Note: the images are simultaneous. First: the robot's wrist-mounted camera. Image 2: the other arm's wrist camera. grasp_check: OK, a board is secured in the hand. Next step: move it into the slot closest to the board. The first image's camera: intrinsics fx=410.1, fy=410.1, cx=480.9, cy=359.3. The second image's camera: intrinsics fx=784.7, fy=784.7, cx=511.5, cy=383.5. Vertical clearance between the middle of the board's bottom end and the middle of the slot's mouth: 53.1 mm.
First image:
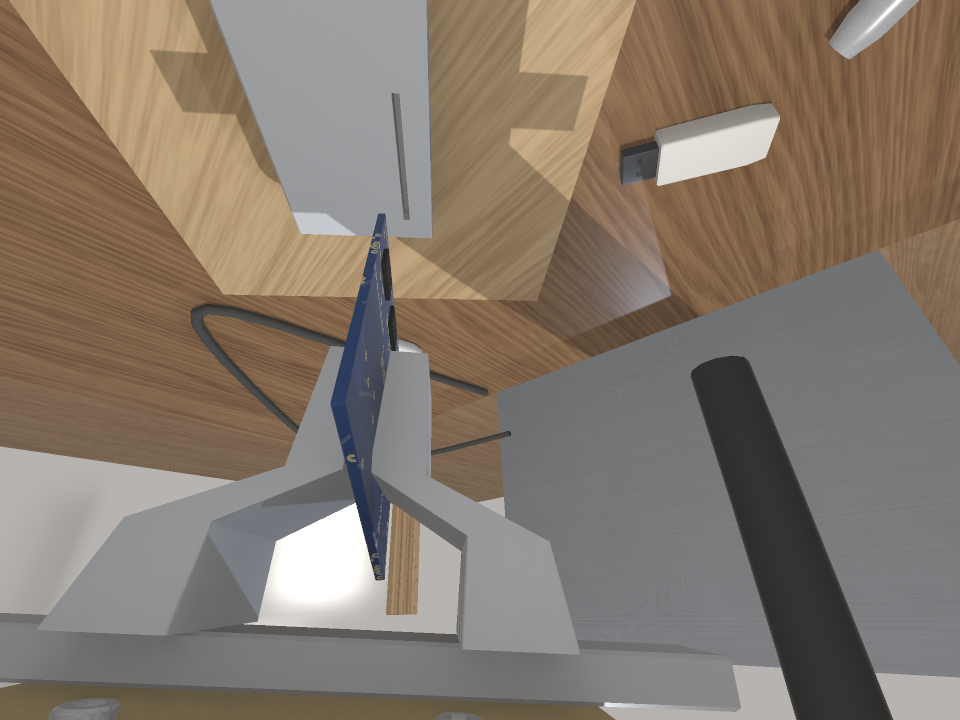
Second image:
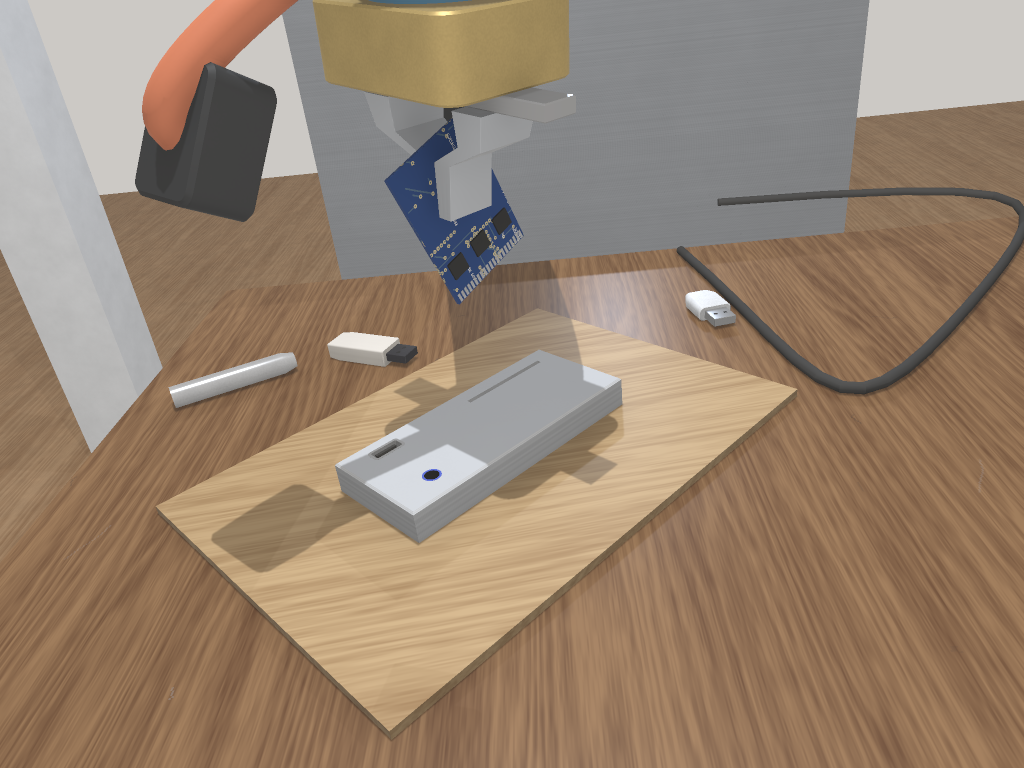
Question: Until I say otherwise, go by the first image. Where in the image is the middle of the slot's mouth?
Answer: x=401, y=165

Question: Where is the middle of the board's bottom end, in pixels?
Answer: x=390, y=298

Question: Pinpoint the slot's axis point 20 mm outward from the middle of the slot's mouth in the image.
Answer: x=398, y=208

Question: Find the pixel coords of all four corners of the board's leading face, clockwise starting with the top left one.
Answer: x=378, y=214, x=385, y=214, x=400, y=362, x=394, y=363

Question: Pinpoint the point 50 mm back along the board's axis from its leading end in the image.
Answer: x=371, y=454

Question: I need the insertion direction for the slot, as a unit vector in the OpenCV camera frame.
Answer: [-0.04, -0.87, 0.49]

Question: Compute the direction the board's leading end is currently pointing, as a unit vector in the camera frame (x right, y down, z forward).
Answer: [-0.11, -0.62, 0.77]

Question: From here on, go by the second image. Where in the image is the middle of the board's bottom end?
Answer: x=491, y=269

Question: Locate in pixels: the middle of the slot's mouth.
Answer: x=505, y=380

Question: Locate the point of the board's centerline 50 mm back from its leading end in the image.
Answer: x=437, y=167

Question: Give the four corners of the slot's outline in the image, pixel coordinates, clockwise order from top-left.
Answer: x=467, y=400, x=537, y=360, x=540, y=361, x=470, y=402

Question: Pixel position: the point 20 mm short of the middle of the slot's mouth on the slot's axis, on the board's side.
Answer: x=500, y=340

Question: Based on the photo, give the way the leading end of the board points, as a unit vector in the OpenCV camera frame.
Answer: [0.38, 0.66, 0.65]

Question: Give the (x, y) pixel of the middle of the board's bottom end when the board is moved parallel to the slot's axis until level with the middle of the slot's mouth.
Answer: x=505, y=380

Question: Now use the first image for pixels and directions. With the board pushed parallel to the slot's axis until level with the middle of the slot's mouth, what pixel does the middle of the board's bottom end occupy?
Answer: x=401, y=165

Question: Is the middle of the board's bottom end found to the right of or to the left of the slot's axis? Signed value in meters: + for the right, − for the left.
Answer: 0.0000

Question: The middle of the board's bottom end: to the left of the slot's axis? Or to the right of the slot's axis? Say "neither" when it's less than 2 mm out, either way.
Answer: neither

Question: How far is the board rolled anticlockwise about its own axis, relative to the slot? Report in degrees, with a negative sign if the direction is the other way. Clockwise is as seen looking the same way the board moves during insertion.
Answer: +1

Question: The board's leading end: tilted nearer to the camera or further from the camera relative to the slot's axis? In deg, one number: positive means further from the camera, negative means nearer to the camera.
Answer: +22

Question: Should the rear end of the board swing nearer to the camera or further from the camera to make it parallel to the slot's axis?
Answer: Further
